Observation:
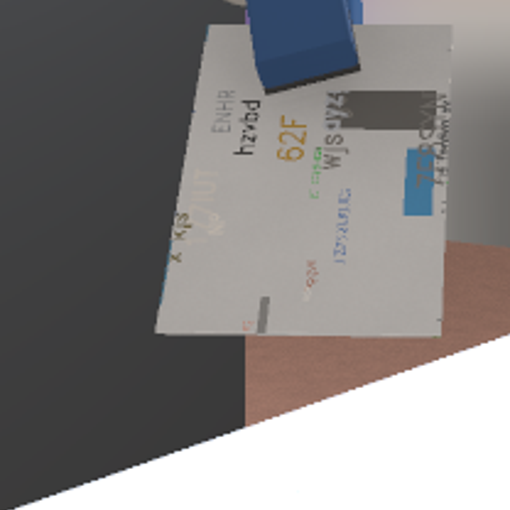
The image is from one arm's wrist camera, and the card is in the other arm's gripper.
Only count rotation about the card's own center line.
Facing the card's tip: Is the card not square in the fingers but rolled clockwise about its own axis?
Yes
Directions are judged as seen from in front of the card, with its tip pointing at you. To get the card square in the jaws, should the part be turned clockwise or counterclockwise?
Counterclockwise
